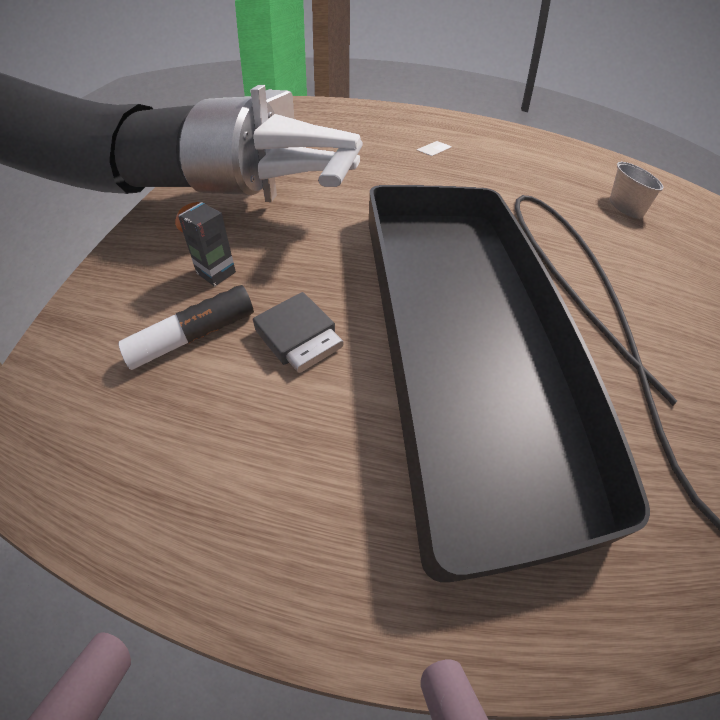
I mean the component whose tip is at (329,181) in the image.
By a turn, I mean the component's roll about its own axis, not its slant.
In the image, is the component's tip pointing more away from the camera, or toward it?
Toward

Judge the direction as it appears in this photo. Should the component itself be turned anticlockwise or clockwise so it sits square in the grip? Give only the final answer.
Clockwise

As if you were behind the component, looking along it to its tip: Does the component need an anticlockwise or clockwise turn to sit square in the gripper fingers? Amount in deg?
Anticlockwise, 5.4 deg
